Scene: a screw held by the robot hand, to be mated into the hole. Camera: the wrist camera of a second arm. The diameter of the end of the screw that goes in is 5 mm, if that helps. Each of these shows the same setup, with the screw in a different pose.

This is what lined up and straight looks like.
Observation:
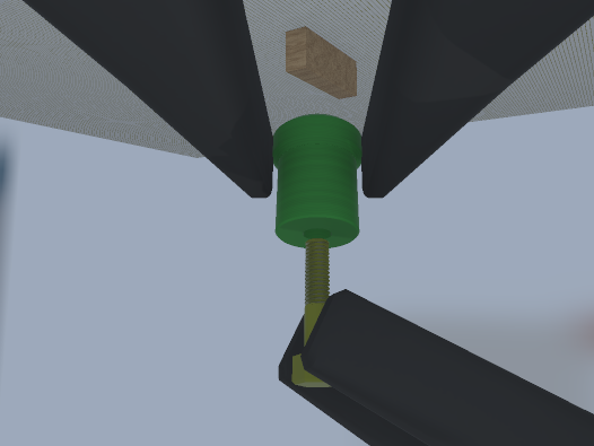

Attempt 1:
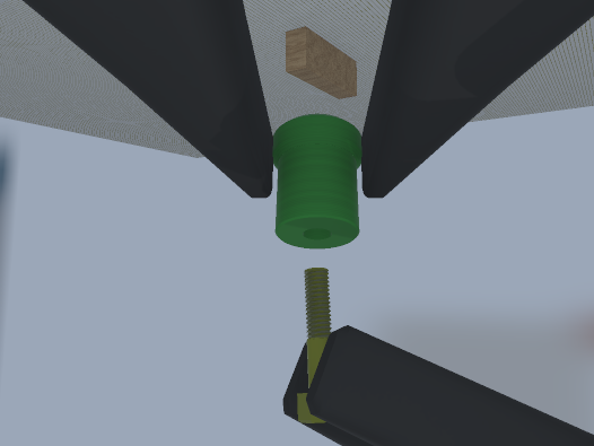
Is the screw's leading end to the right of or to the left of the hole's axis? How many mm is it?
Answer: left, 0.2 mm
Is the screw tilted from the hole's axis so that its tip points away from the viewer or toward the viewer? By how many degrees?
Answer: toward, 5.5 degrees
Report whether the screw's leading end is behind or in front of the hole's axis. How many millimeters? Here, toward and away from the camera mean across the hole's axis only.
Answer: in front, 0.2 mm
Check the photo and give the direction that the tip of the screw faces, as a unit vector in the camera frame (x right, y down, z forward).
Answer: [-0.05, -0.91, 0.41]
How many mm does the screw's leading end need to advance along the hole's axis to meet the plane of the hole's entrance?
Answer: 7.8 mm

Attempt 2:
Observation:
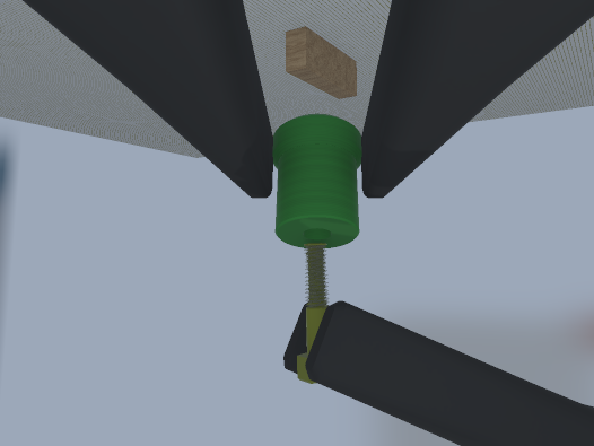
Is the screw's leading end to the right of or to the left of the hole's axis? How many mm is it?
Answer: left, 0.4 mm
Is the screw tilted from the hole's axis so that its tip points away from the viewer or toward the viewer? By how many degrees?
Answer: toward, 18.6 degrees
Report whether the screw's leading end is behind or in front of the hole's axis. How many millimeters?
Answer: behind, 3.1 mm
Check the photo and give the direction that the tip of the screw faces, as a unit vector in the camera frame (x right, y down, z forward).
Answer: [-0.04, -0.98, 0.19]
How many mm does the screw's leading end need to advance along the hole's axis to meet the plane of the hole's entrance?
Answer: 0.9 mm

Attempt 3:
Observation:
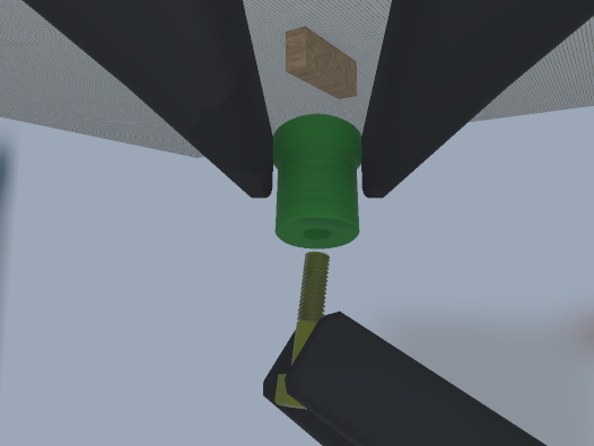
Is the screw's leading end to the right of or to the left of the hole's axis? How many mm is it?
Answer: 0.0 mm
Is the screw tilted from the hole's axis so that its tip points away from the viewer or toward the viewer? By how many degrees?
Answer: toward, 2.1 degrees
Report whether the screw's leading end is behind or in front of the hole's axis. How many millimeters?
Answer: in front, 3.4 mm
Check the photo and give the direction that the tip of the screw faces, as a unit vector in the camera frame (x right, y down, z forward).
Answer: [0.11, -0.88, 0.46]
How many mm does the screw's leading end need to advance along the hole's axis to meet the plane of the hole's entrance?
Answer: 5.9 mm

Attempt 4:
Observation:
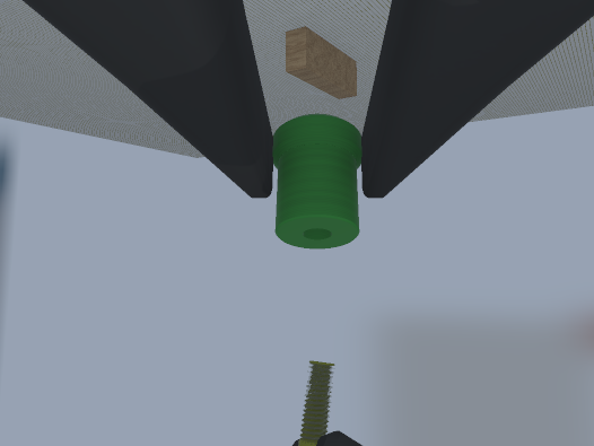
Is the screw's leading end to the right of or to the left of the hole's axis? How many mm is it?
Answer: right, 0.9 mm
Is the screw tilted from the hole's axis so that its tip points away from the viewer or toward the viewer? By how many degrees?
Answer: toward, 9.3 degrees
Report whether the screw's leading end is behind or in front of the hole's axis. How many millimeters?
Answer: behind, 1.5 mm
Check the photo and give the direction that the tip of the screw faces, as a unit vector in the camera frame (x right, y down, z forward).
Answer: [0.13, -0.93, 0.34]
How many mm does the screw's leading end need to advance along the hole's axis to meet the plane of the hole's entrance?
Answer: 24.8 mm

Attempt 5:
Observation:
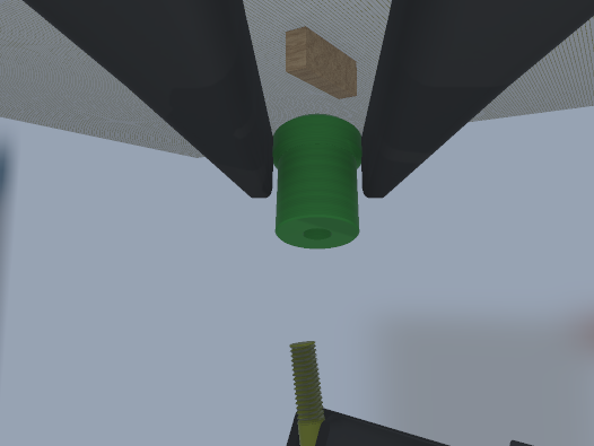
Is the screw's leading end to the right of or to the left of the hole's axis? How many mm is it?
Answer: left, 2.8 mm
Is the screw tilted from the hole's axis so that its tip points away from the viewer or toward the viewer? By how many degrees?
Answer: toward, 16.2 degrees
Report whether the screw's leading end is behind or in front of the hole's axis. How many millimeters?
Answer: in front, 1.2 mm
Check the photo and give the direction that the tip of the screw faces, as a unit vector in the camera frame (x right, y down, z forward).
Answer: [-0.13, -0.96, 0.23]
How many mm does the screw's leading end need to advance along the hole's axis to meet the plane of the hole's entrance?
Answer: 21.9 mm

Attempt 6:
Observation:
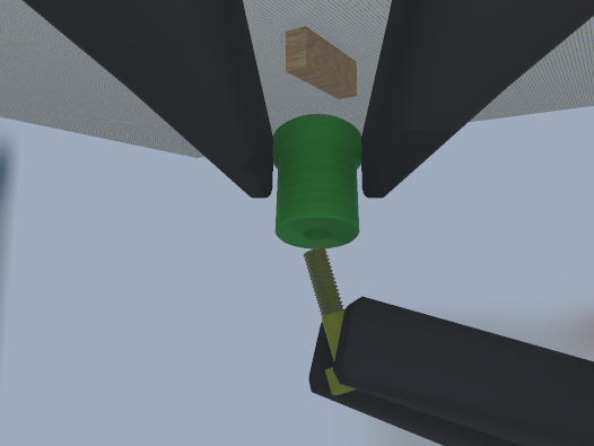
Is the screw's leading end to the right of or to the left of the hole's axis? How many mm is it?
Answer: left, 0.6 mm
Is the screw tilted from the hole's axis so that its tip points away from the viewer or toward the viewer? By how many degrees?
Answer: toward, 6.8 degrees
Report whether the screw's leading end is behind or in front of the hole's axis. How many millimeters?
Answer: behind, 1.1 mm
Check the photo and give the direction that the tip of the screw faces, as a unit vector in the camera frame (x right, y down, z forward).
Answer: [-0.28, -0.88, 0.37]
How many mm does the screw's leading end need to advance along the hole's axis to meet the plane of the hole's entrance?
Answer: 3.4 mm

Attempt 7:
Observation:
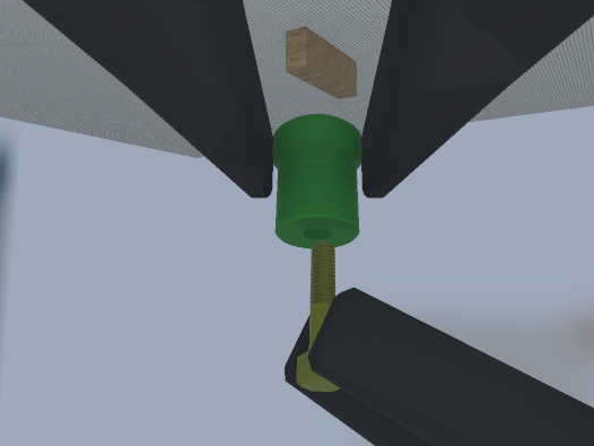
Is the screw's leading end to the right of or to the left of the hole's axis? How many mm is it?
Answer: right, 1.2 mm
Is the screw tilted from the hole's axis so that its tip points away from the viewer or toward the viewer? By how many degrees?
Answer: away, 8.6 degrees
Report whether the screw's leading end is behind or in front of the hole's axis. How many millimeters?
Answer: behind, 0.5 mm
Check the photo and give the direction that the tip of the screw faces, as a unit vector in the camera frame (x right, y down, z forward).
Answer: [0.01, -0.78, 0.62]
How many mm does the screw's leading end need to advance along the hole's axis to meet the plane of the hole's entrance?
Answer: 2.8 mm
